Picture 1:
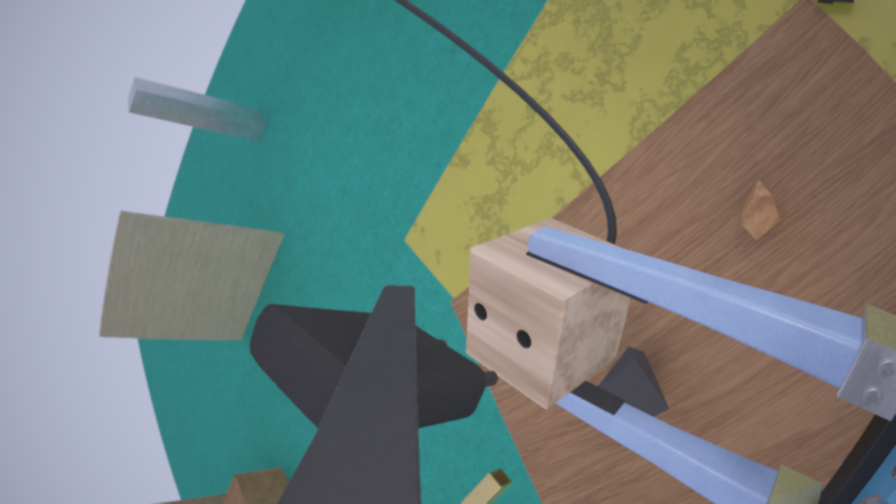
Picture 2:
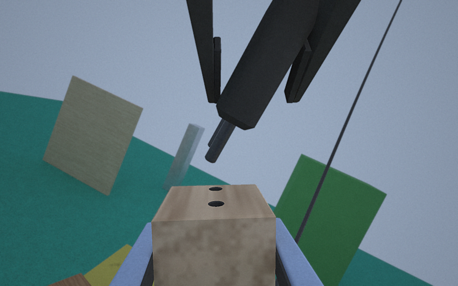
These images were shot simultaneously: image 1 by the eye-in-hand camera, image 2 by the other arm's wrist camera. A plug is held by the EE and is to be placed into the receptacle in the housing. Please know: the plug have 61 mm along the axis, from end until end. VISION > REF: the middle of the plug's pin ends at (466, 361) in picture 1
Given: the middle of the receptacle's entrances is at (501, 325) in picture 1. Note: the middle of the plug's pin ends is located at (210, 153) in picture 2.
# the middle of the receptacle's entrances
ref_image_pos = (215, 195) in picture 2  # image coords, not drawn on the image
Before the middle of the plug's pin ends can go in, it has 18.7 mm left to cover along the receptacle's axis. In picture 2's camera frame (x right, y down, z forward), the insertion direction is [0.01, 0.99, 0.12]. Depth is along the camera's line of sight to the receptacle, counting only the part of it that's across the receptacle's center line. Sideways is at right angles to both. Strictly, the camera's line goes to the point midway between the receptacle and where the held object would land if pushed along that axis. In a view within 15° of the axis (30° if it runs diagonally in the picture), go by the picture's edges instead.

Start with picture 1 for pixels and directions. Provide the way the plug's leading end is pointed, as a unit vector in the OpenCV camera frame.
[0.58, 0.15, 0.80]

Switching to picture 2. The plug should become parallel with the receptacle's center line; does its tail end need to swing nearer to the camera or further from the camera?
further

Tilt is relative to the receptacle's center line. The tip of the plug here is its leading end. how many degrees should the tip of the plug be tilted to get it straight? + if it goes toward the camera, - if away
+8°

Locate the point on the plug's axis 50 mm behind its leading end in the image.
(277, 34)

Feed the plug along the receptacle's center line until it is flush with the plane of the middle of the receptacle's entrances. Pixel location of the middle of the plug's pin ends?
(211, 199)

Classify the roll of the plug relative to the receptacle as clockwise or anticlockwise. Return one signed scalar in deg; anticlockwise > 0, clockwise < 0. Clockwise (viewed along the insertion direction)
0

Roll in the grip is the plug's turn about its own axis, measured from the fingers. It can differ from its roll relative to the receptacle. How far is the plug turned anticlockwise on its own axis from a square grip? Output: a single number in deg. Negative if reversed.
-2

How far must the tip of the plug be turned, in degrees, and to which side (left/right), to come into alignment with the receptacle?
29 degrees, right

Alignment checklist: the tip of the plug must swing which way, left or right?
right

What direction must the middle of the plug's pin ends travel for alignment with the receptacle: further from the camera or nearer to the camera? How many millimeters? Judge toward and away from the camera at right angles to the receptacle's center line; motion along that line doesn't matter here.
further, 4.8 mm

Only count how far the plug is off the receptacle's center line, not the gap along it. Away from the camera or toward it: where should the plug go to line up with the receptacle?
Away from it

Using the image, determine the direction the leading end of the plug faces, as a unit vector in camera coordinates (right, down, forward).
[-0.49, 0.85, 0.18]

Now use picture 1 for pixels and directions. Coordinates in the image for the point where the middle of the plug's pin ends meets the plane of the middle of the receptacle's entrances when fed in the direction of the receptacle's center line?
(511, 336)

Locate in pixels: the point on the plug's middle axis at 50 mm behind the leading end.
(332, 368)

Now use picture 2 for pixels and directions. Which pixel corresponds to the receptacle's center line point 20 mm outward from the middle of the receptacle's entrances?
(215, 148)

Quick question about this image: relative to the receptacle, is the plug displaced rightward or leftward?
It's displaced leftward.

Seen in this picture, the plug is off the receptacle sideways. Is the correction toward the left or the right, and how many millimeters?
Toward the right, 1.9 mm

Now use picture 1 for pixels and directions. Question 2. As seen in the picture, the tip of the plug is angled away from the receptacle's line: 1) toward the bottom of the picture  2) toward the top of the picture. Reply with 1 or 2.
1
